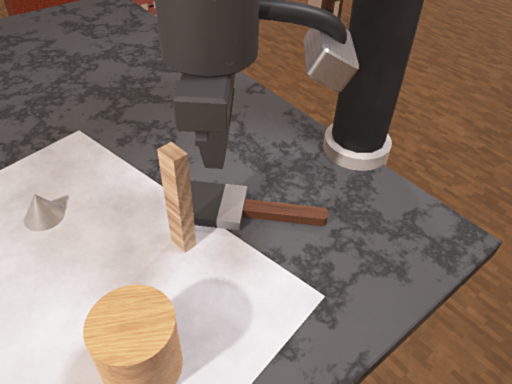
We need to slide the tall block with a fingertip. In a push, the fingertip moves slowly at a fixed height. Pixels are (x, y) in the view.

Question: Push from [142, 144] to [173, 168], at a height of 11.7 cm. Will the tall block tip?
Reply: Yes
